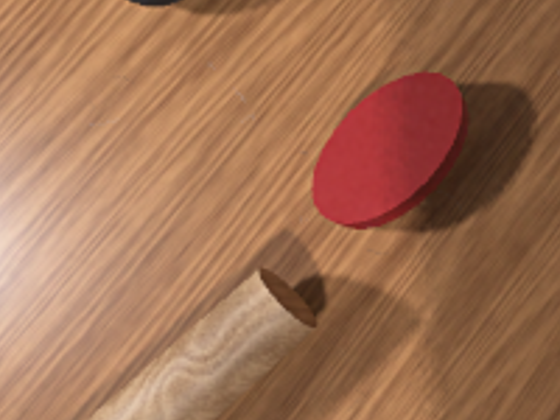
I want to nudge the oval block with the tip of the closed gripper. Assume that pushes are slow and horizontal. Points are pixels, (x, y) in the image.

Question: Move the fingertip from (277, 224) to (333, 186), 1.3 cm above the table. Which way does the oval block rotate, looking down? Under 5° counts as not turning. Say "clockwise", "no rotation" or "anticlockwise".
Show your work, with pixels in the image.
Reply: In the image, it goes mostly right.
The center of mass is at (393, 151). Projected to the push's height, it's at (390, 148).
The push's line passes through the center of mass.
Pushing right, through the center of mass, slides it with almost no turn.
Answer: no rotation
